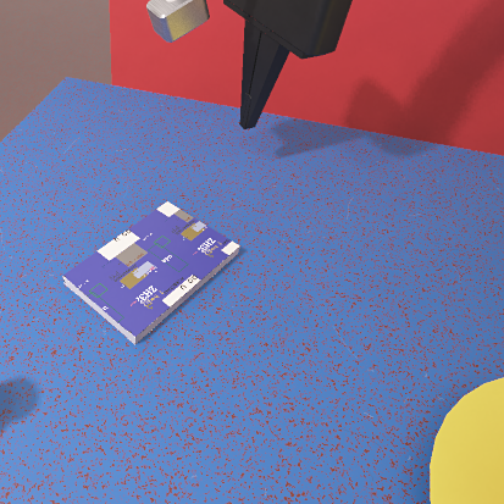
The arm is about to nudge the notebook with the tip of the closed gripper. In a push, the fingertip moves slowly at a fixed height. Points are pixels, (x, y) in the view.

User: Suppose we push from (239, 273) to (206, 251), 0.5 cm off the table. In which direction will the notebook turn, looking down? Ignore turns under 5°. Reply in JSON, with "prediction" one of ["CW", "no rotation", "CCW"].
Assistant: {"prediction": "CCW"}
